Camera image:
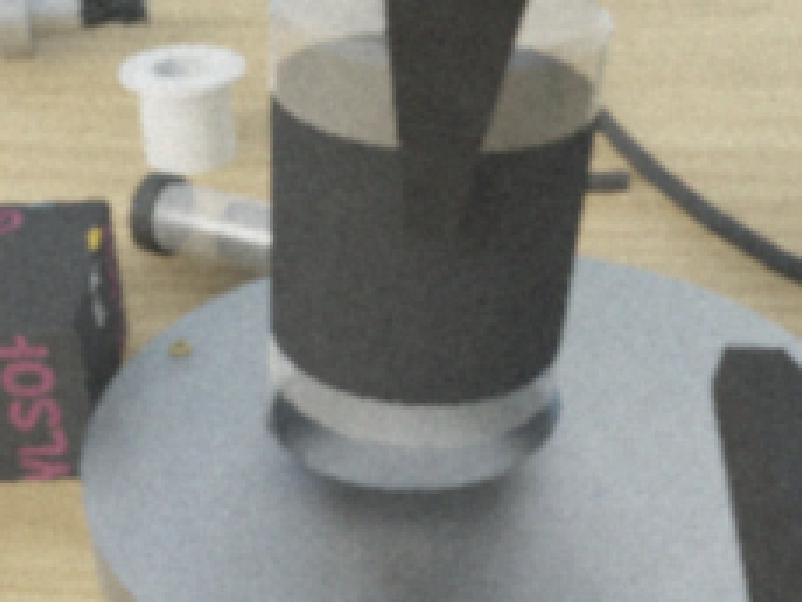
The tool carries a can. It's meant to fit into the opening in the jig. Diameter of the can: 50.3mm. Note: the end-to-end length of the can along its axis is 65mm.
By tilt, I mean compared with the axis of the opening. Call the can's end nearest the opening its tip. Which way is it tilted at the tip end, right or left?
left
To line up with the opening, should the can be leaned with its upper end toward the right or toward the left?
Its upper end should be leaned toward the left.
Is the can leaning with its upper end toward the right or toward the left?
Its upper end is leaning toward the right.
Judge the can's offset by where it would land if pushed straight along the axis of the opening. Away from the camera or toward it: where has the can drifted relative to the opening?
Toward it
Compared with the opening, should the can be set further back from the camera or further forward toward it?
Further back
